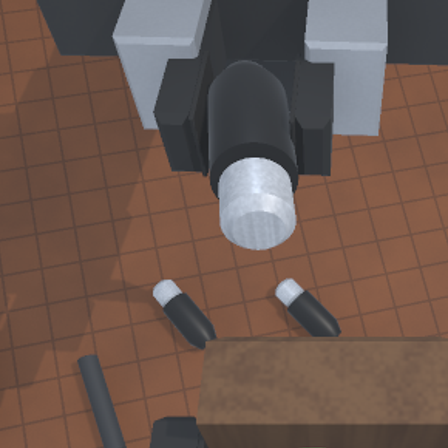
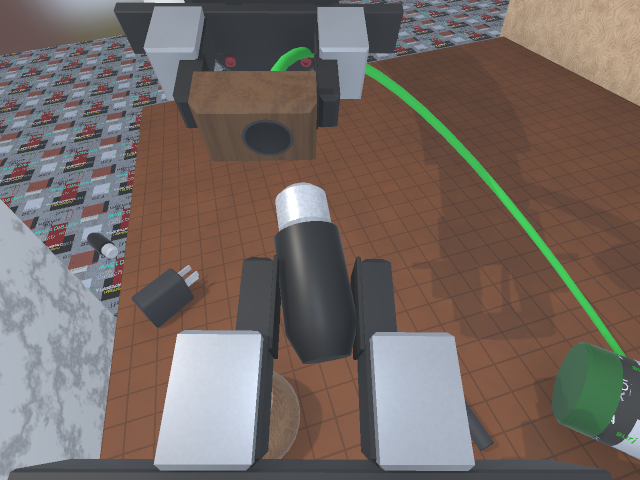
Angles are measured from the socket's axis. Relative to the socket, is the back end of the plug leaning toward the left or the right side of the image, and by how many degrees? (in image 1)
Toward the left side, 7.0 degrees
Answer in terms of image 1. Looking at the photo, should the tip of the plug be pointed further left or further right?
It should be pointed further left.
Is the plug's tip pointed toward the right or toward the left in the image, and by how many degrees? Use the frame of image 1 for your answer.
Toward the right, 7.0°
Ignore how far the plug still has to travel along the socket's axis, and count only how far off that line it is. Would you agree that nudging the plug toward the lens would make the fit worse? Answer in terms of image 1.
Yes
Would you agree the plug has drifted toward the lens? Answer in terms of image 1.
Yes
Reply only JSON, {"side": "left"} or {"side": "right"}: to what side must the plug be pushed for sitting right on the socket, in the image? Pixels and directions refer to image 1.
{"side": "right"}
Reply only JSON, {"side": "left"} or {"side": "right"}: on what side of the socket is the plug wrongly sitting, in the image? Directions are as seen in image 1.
{"side": "left"}
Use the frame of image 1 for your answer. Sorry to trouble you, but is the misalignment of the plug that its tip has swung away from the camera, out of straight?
No
